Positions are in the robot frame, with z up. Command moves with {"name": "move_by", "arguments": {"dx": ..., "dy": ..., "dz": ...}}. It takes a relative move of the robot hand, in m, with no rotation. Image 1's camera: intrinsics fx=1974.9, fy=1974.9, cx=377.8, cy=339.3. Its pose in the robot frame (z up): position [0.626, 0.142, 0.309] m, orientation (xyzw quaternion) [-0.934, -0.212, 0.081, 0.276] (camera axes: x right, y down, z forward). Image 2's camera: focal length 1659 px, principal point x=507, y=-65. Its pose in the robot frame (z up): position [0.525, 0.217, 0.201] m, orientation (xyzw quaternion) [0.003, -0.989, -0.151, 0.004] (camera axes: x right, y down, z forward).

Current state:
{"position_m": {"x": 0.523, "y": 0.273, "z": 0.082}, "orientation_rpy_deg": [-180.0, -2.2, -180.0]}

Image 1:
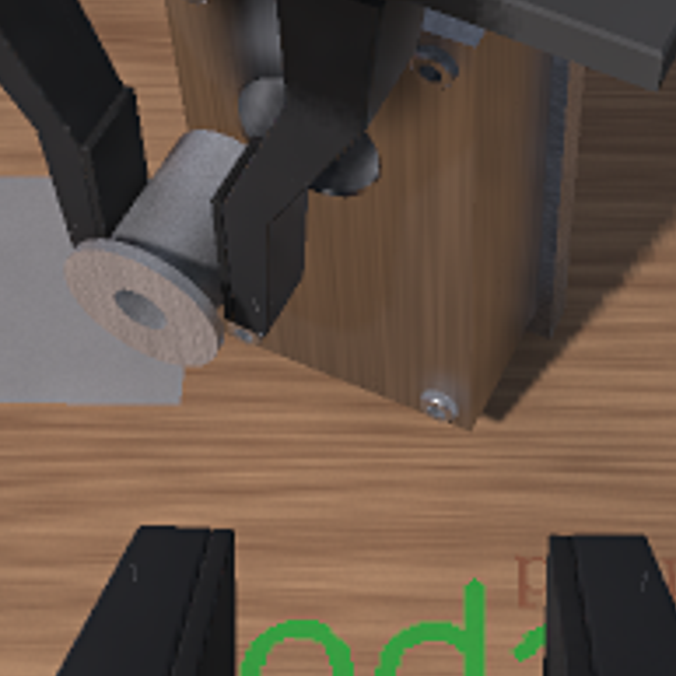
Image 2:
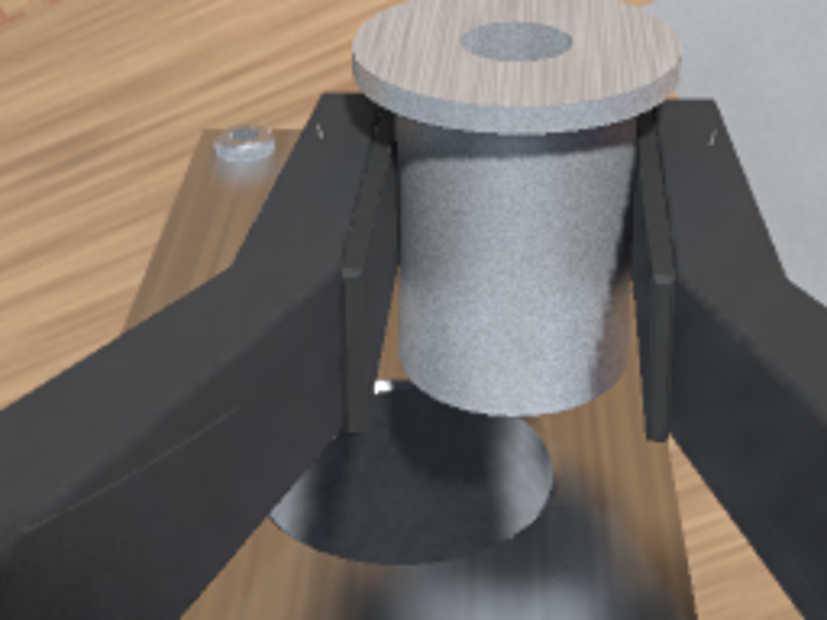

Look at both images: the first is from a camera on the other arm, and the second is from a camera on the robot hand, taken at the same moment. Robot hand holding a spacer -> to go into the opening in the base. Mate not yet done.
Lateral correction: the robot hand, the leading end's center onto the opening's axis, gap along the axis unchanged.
{"name": "move_by", "arguments": {"dx": 0.008, "dy": 0.000, "dz": 0.003}}
